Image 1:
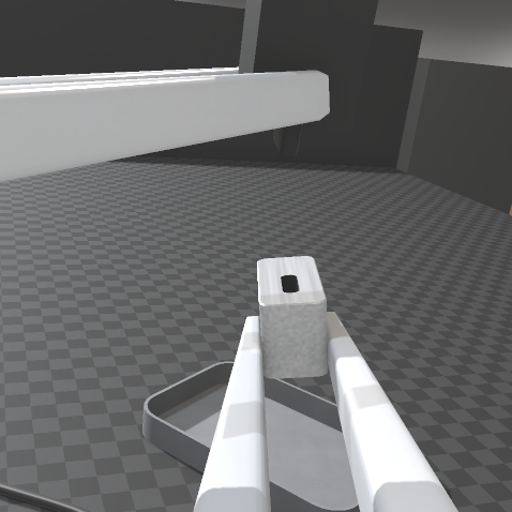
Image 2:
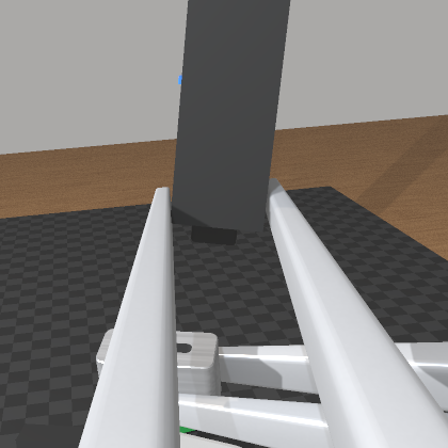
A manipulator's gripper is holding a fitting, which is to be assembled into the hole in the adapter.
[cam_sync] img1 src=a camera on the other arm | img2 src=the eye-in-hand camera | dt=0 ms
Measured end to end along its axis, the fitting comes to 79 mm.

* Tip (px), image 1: (284, 147)
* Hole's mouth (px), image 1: (289, 283)
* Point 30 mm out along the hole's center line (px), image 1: (283, 136)
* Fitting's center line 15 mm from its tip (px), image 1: (298, 56)
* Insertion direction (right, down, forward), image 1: [0.08, 0.93, 0.37]
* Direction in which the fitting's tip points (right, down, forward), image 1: [-0.11, 0.86, 0.49]
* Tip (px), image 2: (213, 241)
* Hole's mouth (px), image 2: (170, 347)
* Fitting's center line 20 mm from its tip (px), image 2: (222, 152)
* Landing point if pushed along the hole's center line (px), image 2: (220, 351)
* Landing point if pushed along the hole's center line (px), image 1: (291, 306)
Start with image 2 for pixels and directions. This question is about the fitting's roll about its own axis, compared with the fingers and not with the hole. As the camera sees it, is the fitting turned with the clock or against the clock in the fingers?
with
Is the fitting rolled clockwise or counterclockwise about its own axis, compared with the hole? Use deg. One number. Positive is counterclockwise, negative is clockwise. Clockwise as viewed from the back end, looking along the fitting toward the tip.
+6
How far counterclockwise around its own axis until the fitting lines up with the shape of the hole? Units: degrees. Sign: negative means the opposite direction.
-6
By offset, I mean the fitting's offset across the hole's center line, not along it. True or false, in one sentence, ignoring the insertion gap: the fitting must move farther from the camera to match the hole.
True, it must move farther from the camera.
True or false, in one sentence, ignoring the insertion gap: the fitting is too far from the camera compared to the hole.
False, it is not too far from the camera.
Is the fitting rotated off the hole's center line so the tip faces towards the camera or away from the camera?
Towards
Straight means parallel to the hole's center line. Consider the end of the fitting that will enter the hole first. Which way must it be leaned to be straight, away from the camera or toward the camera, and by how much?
Away from the camera, 9°
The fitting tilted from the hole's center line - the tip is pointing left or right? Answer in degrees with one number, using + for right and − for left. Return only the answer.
-9
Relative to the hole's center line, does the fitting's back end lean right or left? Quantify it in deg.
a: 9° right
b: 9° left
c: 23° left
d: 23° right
a
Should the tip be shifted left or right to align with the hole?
Left
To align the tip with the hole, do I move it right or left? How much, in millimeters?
12 mm left
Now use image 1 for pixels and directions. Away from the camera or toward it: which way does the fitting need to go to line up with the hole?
away
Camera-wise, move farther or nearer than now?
Farther
